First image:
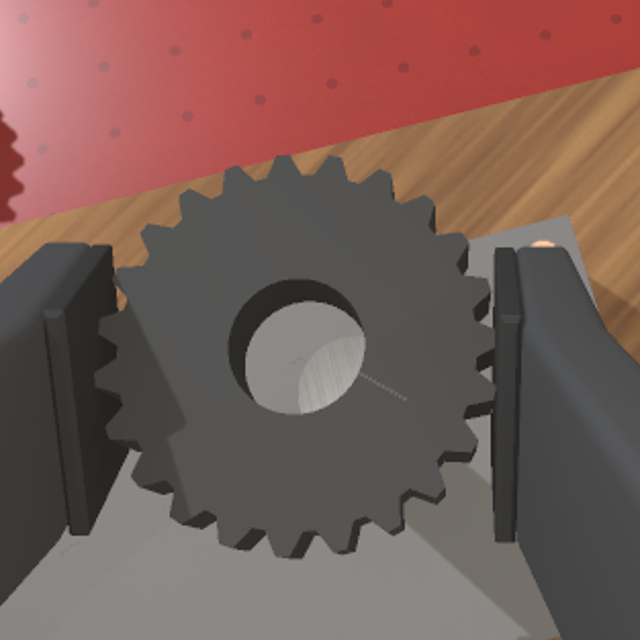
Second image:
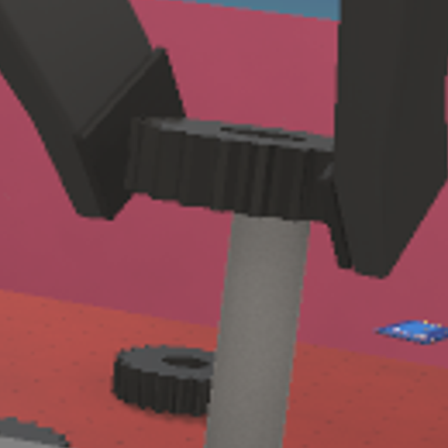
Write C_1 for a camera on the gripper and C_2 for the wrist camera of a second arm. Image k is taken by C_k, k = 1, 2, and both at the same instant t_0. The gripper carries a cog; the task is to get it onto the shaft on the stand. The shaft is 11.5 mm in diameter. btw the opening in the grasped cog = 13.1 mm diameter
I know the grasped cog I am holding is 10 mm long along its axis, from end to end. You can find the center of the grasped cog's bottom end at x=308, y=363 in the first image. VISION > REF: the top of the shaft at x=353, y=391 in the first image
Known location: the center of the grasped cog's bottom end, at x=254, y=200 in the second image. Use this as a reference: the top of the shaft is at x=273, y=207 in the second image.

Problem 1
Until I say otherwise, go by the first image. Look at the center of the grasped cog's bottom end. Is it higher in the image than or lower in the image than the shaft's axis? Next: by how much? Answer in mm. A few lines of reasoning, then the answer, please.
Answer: Leading end at x=308, y=363, shaft at x=353, y=391
Gap along the axis ≈ 0.2 mm
Pushed straight on, it lands at x=308, y=363
Its miss has a component of 27.7 px up in the image
Scale that way ≈ 9.69 px/mm
Offset = 27.7 / 9.69 = 2.9 mm
Answer: 2.9 mm higher
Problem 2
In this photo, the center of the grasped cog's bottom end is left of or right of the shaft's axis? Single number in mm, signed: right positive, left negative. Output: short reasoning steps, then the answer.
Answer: Leading end at x=308, y=363, shaft at x=353, y=391
Gap along the axis ≈ 0.2 mm
Pushed straight on, it lands at x=308, y=363
Its miss has a component of 46.2 px left
Scale that way ≈ 9.7 px/mm
Offset = 46.2 / 9.7 = 4.8 mm
Answer: -4.8
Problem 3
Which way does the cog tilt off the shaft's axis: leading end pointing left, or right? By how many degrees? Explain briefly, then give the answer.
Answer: Leading end at x=308, y=363
10 mm back along its center line: x=296, y=345
If it were straight, that would be at x=296, y=345
The difference has a component of 0.0 px left
At about 10.46 px/mm, that's 0.0 / 10.46 = 0.0 mm
Its tail end leans asin(0.0 / 10) = 0° that way
Answer: 0°
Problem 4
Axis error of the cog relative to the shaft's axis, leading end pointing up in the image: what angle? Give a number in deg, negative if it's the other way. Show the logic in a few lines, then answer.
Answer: Leading end at x=308, y=363
10 mm back along its center line: x=296, y=345
If it were straight, that would be at x=296, y=345
The difference has a component of 0.0 px up in the image
At about 10.38 px/mm, that's 0.0 / 10.38 = 0.0 mm
Its tail end leans asin(0.0 / 10) = 0° that way
Answer: 0
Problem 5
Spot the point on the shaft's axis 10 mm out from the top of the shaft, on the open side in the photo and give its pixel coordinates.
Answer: x=345, y=375
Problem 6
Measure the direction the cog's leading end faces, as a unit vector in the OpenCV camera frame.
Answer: [0.03, 0.30, 0.95]
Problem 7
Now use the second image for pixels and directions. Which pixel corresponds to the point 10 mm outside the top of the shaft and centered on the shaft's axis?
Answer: x=281, y=139
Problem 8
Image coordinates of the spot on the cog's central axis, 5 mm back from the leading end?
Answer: x=258, y=167
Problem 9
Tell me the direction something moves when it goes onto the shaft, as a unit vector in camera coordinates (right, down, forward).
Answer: [-0.13, 0.99, 0.09]
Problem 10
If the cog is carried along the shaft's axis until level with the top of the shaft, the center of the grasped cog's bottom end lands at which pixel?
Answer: x=254, y=201
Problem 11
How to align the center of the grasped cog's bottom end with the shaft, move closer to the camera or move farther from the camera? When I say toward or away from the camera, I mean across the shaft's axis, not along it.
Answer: closer
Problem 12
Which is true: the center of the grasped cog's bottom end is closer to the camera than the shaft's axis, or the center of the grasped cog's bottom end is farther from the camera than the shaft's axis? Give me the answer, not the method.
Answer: farther
